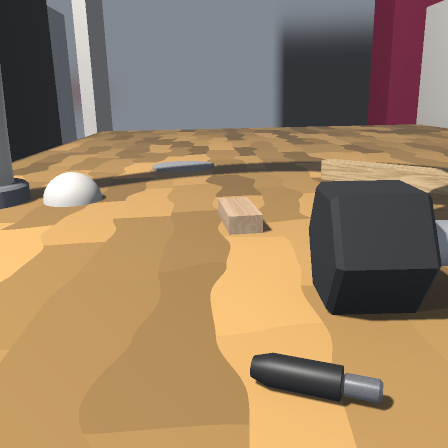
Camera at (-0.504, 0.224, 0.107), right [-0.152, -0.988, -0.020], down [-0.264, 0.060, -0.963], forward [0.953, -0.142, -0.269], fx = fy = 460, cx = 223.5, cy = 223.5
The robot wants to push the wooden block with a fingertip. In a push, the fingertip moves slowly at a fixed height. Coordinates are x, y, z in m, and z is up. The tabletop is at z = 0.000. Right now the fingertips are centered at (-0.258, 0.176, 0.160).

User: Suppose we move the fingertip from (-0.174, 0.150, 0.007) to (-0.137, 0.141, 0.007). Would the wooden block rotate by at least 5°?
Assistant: Yes
